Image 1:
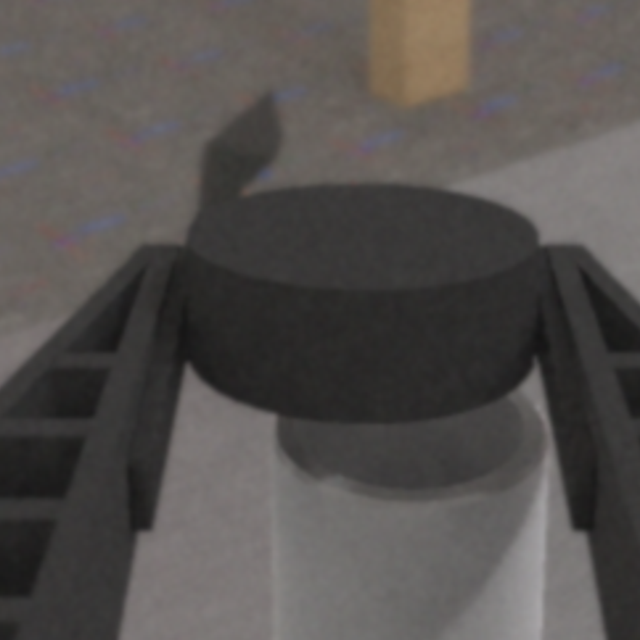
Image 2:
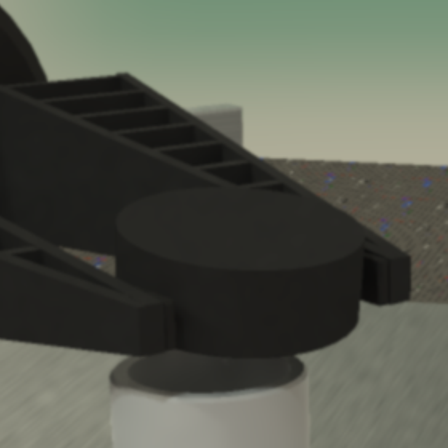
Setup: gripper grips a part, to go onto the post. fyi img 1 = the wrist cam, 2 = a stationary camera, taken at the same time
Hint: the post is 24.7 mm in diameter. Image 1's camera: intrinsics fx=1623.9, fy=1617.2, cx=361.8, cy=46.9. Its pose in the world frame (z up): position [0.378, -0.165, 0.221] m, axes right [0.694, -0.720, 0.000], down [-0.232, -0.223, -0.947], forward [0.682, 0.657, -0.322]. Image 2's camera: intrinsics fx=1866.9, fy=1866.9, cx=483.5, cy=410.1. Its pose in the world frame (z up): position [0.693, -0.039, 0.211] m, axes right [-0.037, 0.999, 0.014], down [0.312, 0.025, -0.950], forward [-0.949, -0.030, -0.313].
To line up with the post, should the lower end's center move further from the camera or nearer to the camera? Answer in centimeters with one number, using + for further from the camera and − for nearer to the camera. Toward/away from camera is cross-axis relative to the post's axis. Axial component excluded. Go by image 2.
-0.20
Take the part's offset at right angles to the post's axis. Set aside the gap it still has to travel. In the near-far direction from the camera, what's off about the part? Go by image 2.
It's too far from the camera.
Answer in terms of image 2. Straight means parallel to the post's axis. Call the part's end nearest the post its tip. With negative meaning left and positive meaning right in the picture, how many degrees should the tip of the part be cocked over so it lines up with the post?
4°
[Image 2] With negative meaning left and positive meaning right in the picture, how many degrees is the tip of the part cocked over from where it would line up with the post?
-4°
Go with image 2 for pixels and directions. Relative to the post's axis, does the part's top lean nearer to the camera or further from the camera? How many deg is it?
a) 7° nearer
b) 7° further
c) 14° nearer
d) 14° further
a
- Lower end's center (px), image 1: (361, 353)
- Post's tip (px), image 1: (409, 423)
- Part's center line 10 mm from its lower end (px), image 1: (362, 244)
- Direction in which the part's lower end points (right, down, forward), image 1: [-0.01, 0.98, 0.19]
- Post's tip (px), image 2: (209, 368)
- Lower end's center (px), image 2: (237, 311)
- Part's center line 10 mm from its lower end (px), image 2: (241, 236)
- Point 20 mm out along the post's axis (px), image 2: (204, 211)
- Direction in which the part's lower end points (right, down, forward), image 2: [-0.10, 0.91, 0.41]
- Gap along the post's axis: 0.68 cm
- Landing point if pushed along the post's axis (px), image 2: (239, 363)
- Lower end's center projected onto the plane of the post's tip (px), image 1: (361, 420)
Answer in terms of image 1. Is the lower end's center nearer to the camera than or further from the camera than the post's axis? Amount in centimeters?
Further, 0.03 cm
